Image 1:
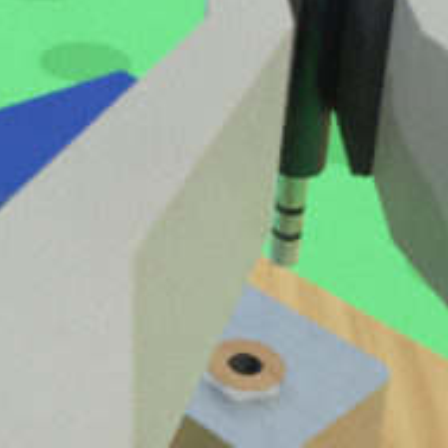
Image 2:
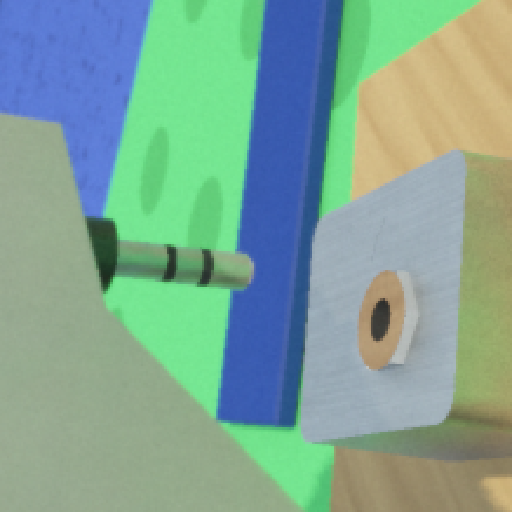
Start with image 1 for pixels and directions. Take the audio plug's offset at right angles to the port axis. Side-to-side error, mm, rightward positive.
3 mm

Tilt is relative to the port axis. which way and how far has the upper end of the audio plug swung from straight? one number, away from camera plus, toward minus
-4°
